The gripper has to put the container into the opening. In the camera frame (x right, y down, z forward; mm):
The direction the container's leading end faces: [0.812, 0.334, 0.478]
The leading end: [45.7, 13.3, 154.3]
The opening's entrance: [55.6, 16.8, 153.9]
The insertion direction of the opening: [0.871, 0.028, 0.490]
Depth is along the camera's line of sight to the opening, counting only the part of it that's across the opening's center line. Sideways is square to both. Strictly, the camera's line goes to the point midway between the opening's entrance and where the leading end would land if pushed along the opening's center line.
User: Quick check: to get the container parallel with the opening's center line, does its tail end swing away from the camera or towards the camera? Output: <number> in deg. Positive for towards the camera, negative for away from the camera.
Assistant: -3

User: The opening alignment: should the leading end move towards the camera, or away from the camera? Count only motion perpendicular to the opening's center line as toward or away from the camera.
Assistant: towards

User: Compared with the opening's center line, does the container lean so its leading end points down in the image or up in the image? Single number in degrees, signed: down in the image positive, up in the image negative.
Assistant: 18

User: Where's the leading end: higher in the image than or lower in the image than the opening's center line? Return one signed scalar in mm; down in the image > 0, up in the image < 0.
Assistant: -3.8
